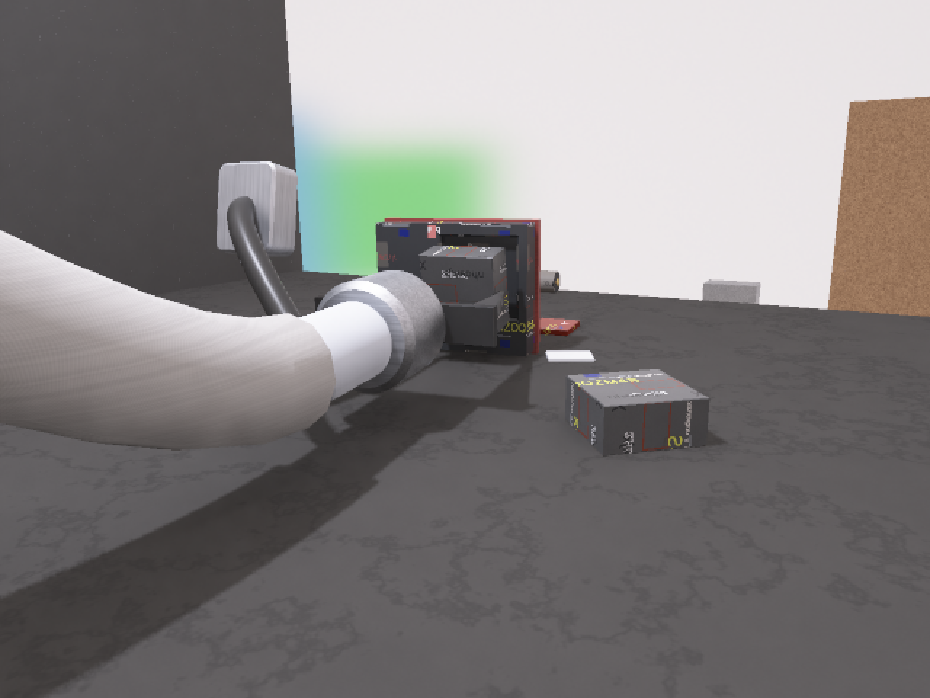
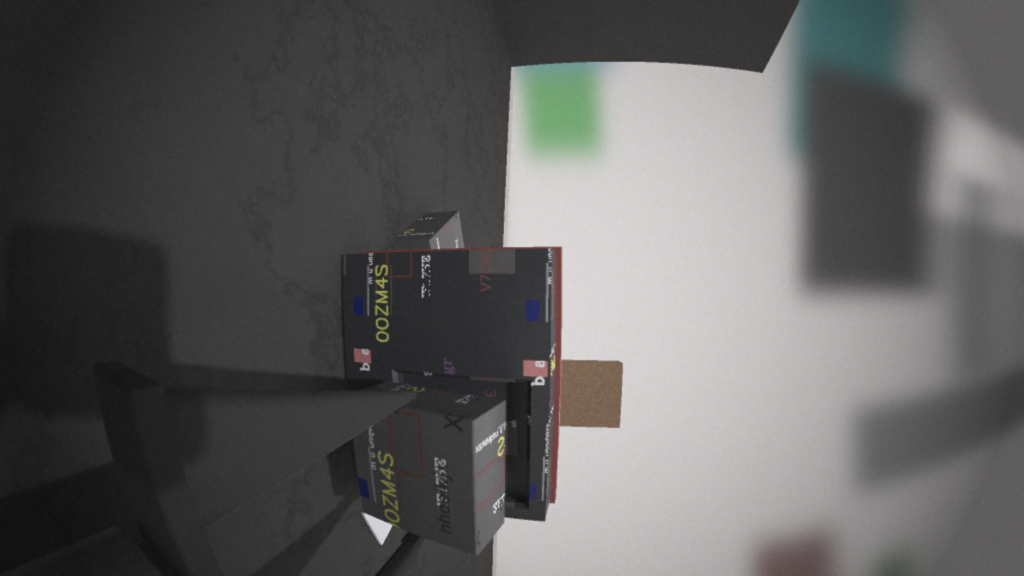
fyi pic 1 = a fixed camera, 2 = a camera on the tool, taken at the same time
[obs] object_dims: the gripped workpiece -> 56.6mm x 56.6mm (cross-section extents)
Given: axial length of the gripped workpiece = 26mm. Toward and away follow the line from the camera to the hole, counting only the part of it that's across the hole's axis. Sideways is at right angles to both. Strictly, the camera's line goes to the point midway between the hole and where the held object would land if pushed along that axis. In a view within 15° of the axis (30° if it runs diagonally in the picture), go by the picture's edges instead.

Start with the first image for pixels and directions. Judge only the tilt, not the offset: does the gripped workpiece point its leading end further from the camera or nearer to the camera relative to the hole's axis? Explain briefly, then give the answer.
Leading end at (471, 282)
20 mm back along its center line: (461, 291)
If it were straight, that would be at (462, 286)
The difference has a component of 2.5 px further from the camera
At about 1.26 px/mm, that's 2.5 / 1.26 = 2.0 mm
Its tail end leans asin(2.0 / 20) = 6° that way, so its leading end points nearer to the camera
Final answer: Nearer
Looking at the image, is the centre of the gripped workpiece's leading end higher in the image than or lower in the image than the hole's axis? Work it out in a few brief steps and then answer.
Leading end at (471, 282), hole at (477, 277)
Gap along the axis ≈ 11.9 mm
Pushed straight in, it lands at (477, 280)
Its miss has a component of 2.9 px toward the bottom of the picture
Scale that way ≈ 1.31 px/mm
Offset = 2.9 / 1.31 = 2.2 mm
Final answer: Lower
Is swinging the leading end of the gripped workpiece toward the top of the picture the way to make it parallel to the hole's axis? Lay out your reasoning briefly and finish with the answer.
Leading end at (471, 282)
20 mm back along its center line: (461, 291)
If it were straight, that would be at (462, 286)
The difference has a component of 4.2 px toward the bottom of the picture
At about 1.38 px/mm, that's 4.2 / 1.38 = 3.0 mm
Its tail end leans asin(3.0 / 20) = 9° that way, so its leading end points toward the top of the picture
Final answer: No
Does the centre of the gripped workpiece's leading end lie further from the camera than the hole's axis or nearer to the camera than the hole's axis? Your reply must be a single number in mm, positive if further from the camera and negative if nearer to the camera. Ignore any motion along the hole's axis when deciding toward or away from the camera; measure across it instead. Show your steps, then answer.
The first image: leading end at (471, 282), hole at (477, 277)
The second image: leading end at (444, 452), hole at (459, 443)
Let g be the gap along the axis, d the offset away from the first image's camera, and s the offset downward in the first image
s ≈ 2.2 mm
In the first image it looks 5.6 mm out along the axis: 0.37 g + 0.93 d - 0.01 s = 5.6
In the second image it looks 7.4 mm out along the axis: 0.53 g - 0.44 d + 0.73 s = 7.4
Solving: g = 12.0 mm, d = 1.3 mm
Final answer: 1.3
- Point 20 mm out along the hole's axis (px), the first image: (468, 281)
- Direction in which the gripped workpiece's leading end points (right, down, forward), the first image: [0.39, -0.39, 0.84]
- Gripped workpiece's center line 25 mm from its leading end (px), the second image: (410, 474)
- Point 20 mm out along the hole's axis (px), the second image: (443, 462)
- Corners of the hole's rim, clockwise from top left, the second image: (395, 373), (526, 384), (524, 505), (405, 486)
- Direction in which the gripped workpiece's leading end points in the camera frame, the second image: [0.37, 0.02, 0.93]
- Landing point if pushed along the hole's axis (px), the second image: (454, 441)
